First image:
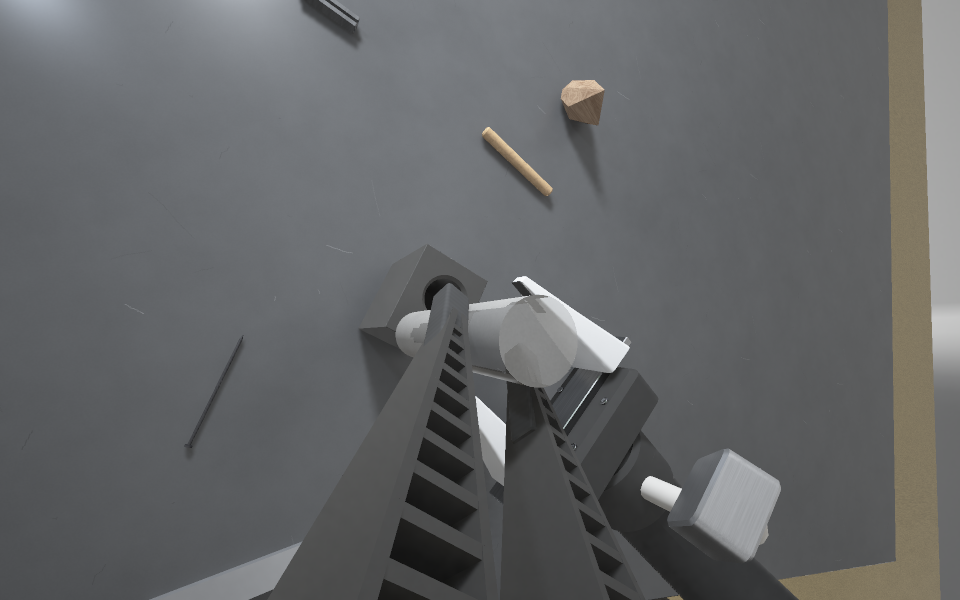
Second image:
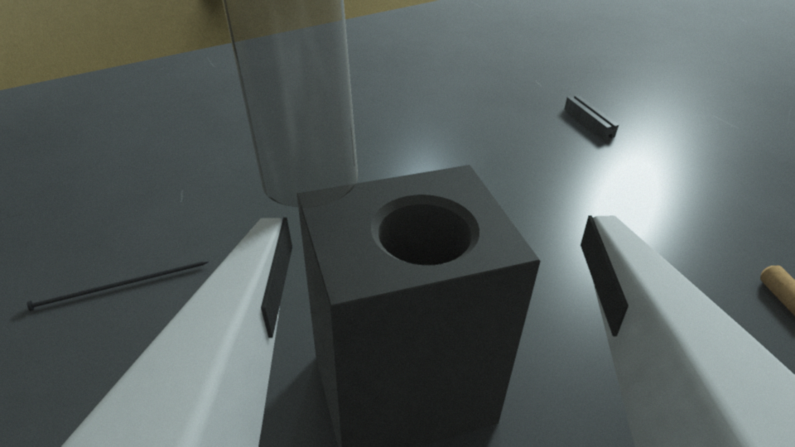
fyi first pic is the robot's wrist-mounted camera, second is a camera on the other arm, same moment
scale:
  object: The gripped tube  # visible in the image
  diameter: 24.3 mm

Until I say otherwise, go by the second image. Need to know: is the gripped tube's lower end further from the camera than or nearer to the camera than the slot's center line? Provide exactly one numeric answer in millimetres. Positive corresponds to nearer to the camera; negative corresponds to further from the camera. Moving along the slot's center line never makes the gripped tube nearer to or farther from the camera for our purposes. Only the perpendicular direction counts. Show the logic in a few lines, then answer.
The second image: tip at (310, 182), slot at (425, 227)
The first image: tip at (417, 334), slot at (445, 299)
Let g be the gap along the axis, d the offset away from the second image's camera, and s the offset to the right in the second image
s ≈ -29.9 mm
In the second image it looks 9.5 mm out along the axis: 0.76 g + 0.64 d + 0.08 s = 9.5
In the first image it looks -18.4 mm out along the axis: 0.39 g - 0.54 d + 0.74 s = -18.4
Solving: g = 13.3 mm, d = 2.7 mm
Final answer: -2.7

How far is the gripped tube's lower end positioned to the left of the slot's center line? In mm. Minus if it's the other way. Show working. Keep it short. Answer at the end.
Tip at (310, 182), slot at (425, 227)
Gap along the axis ≈ 13.5 mm
Pushed straight in, it lands at (314, 222)
Its miss has a component of 110.4 px to the left
Scale that way ≈ 3.69 px/mm
Offset = 110.4 / 3.69 = 29.9 mm
Final answer: 29.9

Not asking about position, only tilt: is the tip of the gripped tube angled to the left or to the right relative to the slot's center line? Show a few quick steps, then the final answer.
Tip at (310, 182)
30 mm back along its center line: (294, 70)
If it were straight, that would be at (300, 71)
The difference has a component of 6.3 px to the left
At about 4.54 px/mm, that's 6.3 / 4.54 = 1.4 mm
Its back end leans asin(1.4 / 30) = 3° that way, so its tip points to the right
Final answer: Right

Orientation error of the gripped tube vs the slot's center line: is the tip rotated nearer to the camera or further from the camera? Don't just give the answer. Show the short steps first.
Tip at (310, 182)
30 mm back along its center line: (294, 70)
If it were straight, that would be at (300, 71)
The difference has a component of 1.9 px further from the camera
At about 2.0 px/mm, that's 1.9 / 2.0 = 1.0 mm
Its back end leans asin(1.0 / 30) = 2° that way, so its tip points nearer to the camera
Final answer: Nearer
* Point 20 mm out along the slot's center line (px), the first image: (459, 296)
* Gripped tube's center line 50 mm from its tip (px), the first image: (449, 336)
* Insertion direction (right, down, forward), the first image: [-0.46, 0.08, 0.88]
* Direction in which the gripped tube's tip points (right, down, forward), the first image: [-0.41, 0.07, 0.91]
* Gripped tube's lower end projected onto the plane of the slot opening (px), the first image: (410, 334)

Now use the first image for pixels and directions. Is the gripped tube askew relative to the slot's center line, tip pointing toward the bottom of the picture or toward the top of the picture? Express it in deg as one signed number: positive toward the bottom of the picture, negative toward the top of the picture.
0
